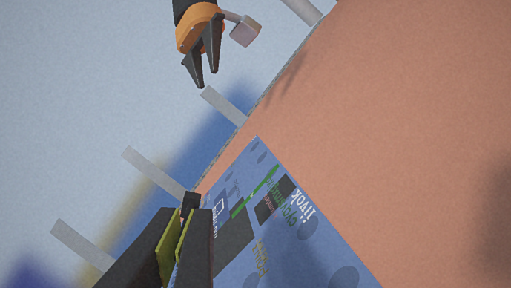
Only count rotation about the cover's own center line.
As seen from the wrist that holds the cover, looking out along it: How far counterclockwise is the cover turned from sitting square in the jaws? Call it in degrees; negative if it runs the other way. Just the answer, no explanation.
-15
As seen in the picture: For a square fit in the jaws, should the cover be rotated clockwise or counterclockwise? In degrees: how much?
15 degrees counterclockwise
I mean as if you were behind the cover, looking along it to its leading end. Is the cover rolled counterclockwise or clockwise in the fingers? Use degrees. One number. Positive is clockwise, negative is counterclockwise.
15
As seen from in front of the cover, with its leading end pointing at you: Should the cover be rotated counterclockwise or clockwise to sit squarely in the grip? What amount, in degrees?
15 degrees clockwise
